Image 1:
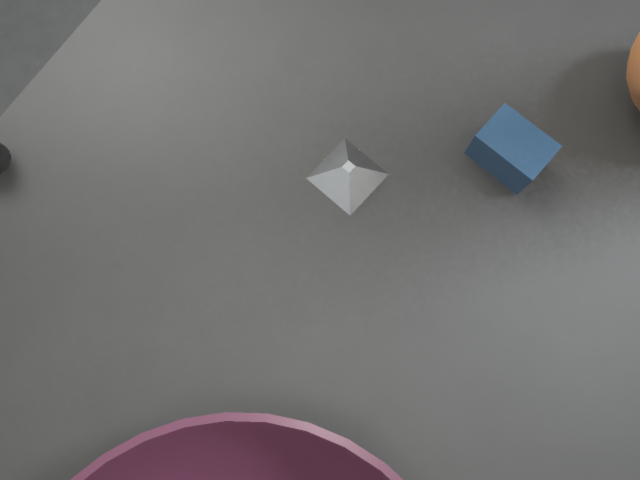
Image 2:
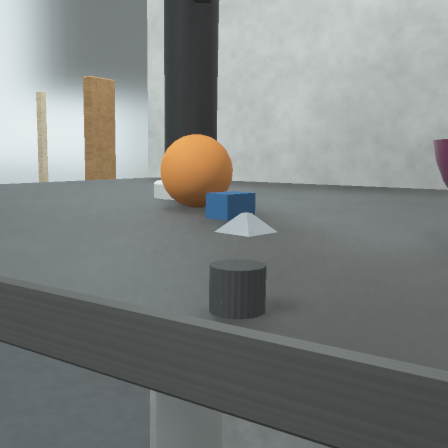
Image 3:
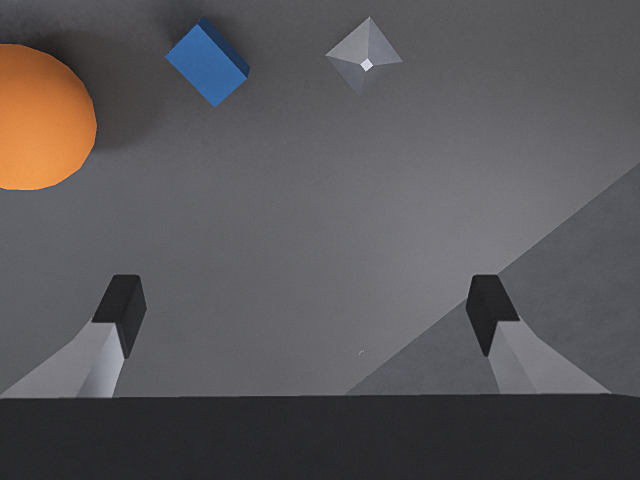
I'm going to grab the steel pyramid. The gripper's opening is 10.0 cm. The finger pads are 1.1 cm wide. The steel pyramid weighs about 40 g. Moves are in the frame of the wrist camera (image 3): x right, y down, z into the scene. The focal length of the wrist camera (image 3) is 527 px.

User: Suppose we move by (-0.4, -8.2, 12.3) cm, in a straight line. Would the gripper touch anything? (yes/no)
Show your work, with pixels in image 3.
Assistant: Path of the gripper's tip: (307, 292) to (305, 118)
Height above the table: 17.5 cm to 2.7 cm
Nothing is in the way.
Answer: no

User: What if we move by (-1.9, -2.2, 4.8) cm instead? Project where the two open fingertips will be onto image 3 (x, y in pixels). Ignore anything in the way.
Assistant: (136, 225) and (387, 226)

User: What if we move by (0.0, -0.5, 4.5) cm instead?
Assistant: (182, 268) and (436, 268)
